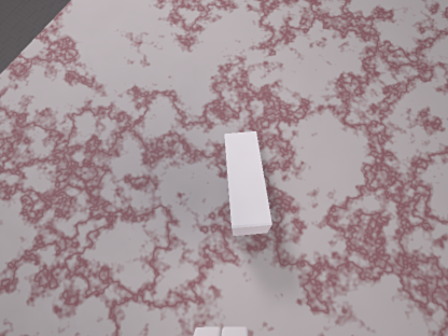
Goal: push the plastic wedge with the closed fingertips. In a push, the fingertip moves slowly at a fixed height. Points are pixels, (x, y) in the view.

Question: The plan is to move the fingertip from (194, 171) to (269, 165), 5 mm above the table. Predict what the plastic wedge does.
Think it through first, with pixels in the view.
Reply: In the view, it goes mostly right.
The center of mass is at (246, 192).
The push's line passes above the center of mass.
Pushing right, above the center of mass, turns it clockwise.
Answer: It slides, and turns clockwise by about 45° (seen from above).
